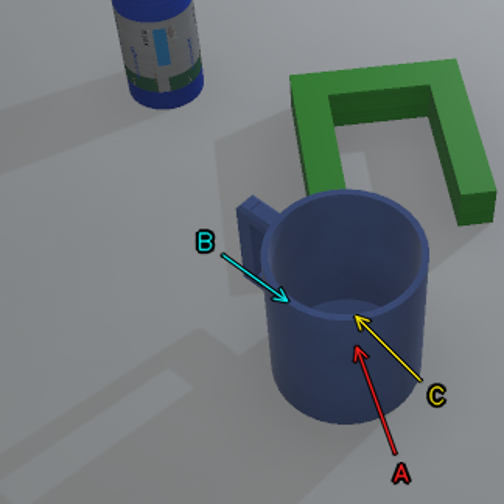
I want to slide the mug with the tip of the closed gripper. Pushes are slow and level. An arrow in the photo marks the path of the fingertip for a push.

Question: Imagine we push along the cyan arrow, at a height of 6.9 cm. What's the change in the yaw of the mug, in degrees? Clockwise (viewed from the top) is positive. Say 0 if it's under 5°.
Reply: -25
